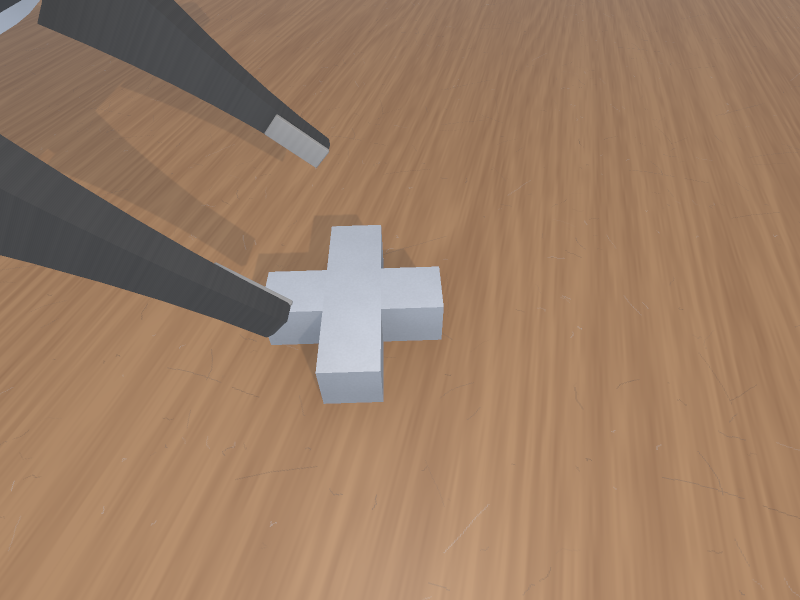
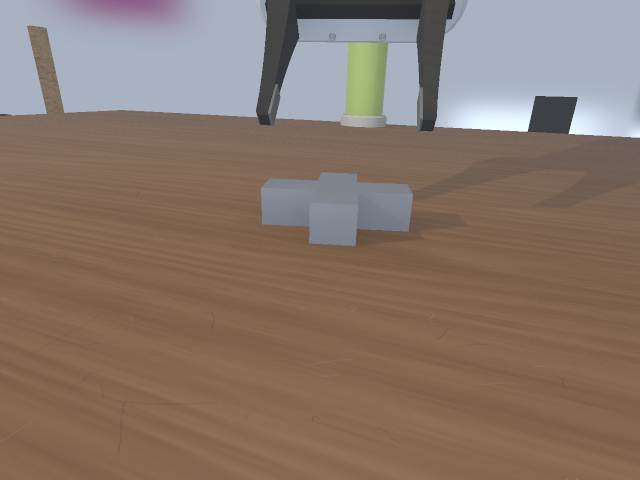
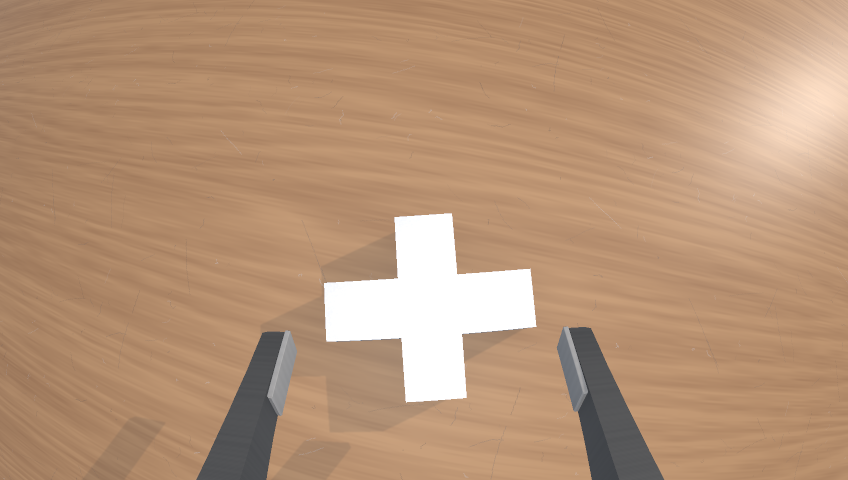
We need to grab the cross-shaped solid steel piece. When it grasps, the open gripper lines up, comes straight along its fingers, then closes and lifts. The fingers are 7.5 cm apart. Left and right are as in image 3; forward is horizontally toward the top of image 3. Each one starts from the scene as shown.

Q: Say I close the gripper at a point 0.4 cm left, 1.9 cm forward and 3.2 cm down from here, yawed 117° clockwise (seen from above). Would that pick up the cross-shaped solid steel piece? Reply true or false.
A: false

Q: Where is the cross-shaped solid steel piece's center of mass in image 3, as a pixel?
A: [429, 308]

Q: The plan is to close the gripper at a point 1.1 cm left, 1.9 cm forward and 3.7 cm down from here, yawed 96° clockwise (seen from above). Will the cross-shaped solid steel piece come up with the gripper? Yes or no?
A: Yes

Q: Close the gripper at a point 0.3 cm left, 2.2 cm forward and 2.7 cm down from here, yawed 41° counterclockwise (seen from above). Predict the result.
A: It slips out as the fingers close.

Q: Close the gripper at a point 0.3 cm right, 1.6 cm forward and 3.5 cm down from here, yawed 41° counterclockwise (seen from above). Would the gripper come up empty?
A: Yes
